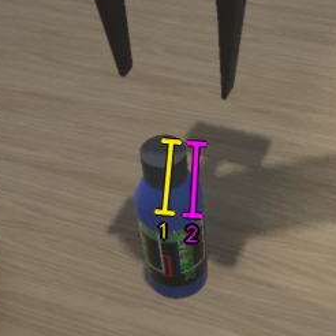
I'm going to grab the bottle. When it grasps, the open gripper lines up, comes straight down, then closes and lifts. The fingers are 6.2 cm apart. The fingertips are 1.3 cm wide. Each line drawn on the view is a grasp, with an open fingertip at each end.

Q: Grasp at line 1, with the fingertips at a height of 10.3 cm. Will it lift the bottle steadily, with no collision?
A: Yes.
